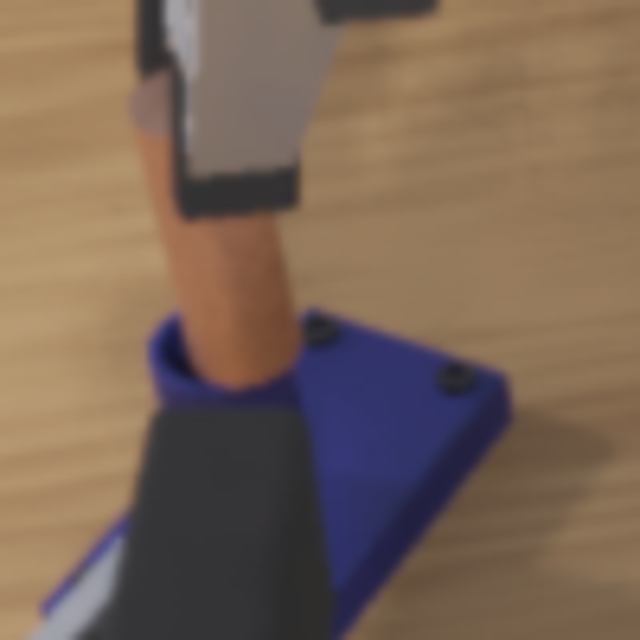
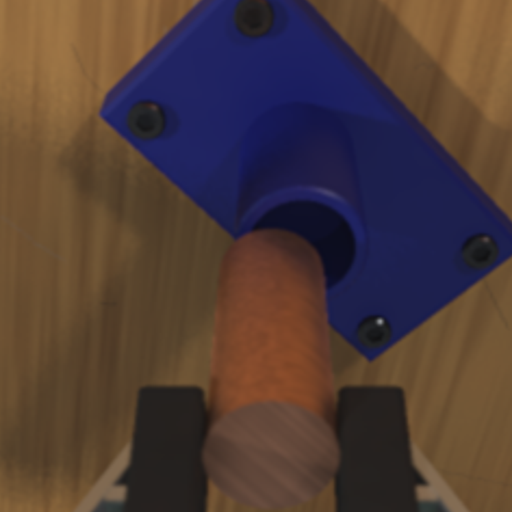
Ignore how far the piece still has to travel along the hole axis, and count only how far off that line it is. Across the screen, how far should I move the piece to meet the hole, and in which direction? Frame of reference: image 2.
4 mm to the right

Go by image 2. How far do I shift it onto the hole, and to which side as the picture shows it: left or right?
4 mm to the right

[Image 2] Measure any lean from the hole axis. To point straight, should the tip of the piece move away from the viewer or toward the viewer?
toward

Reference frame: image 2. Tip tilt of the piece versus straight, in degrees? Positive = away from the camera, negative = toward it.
+2°

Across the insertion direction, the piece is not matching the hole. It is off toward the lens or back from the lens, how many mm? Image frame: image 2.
Back from the lens, 3 mm.

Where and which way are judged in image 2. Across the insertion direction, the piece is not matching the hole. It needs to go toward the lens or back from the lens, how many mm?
Toward the lens, 3 mm.

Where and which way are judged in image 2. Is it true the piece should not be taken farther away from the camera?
Yes
